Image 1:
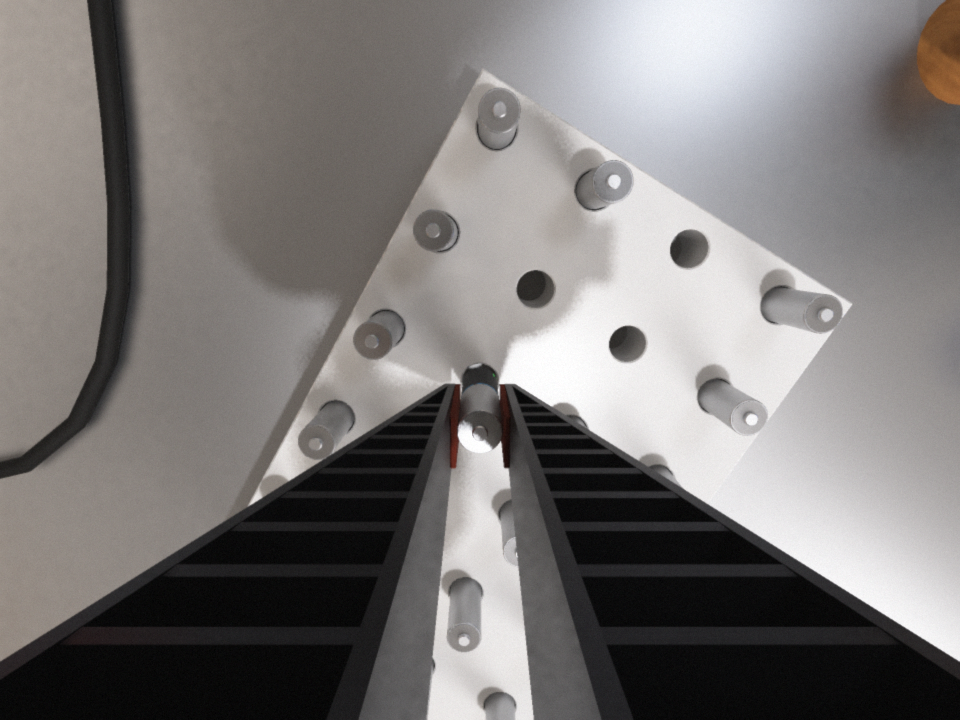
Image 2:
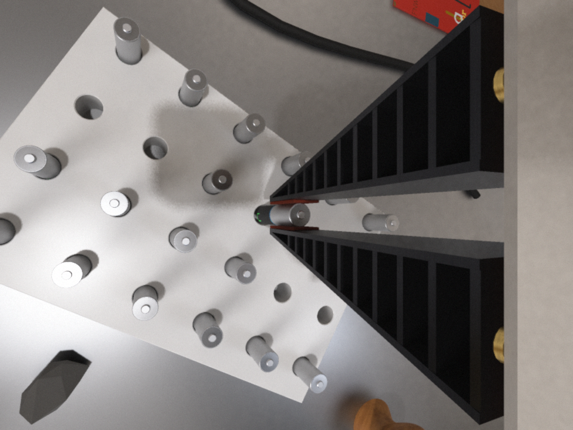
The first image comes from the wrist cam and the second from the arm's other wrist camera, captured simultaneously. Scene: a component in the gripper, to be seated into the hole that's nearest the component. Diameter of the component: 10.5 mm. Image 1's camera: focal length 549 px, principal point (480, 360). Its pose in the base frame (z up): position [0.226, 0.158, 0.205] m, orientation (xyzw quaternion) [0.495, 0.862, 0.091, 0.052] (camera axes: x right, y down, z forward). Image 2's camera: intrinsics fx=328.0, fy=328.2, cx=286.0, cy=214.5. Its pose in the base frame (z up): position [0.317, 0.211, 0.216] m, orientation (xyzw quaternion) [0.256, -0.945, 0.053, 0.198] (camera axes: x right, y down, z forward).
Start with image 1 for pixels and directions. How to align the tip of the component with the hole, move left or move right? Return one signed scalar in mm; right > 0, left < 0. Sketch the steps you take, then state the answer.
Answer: Tip at (479, 383), hole at (479, 381)
Gap along the axis ≈ 2.8 mm
Pushed straight in, it lands at (479, 381)
Its miss has a component of 0.0 px left
Scale that way ≈ 3.22 px/mm
Offset = 0.0 / 3.22 = 0.0 mm
=> 0.0
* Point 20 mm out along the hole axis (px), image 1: (479, 399)
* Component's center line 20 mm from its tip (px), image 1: (479, 402)
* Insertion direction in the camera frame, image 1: [0.00, -0.21, 0.98]
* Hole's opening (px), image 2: (263, 214)
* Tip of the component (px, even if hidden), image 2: (265, 214)
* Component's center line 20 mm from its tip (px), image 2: (279, 214)
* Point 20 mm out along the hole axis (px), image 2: (277, 214)
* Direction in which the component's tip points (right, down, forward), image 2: [-0.40, 0.00, 0.92]
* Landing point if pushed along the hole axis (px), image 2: (264, 214)
